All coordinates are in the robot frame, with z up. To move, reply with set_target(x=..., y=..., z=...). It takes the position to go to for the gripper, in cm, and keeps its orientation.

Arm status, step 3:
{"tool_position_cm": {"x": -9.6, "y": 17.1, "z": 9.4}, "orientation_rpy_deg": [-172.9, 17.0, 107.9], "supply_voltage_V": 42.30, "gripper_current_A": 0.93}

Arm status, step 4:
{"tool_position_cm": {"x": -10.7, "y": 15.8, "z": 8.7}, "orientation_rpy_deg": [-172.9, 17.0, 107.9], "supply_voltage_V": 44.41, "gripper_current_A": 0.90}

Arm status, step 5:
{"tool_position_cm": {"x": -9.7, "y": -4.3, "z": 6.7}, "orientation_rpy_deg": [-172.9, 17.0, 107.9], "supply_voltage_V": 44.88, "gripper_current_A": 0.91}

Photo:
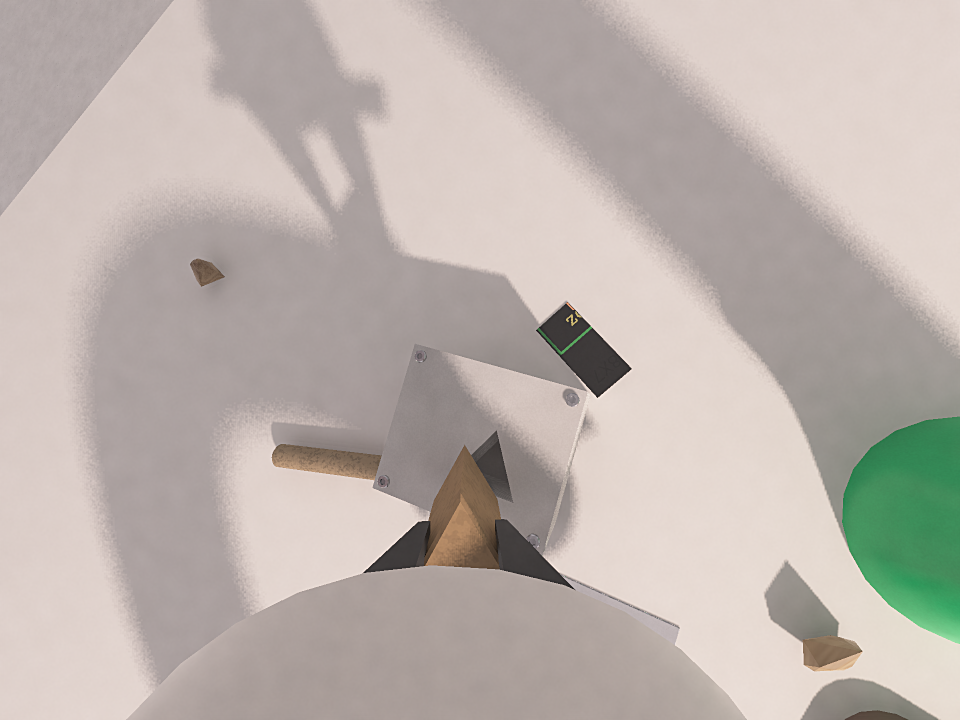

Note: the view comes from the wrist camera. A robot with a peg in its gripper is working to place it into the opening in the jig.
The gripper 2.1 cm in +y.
set_target(x=-9.7, y=-2.2, z=6.7)
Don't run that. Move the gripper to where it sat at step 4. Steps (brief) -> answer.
Now at {"x": -9.7, "y": -4.3, "z": 6.7}
Move by {"x": -1.0, "y": 20.1, "z": 2.0}
x: -9.7 - 1.0 = -10.7
y: -4.3 + 20.1 = 15.8
z: 6.7 + 2.0 = 8.7
=> set_target(x=-10.7, y=15.8, z=8.7)
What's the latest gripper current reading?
0.91 A
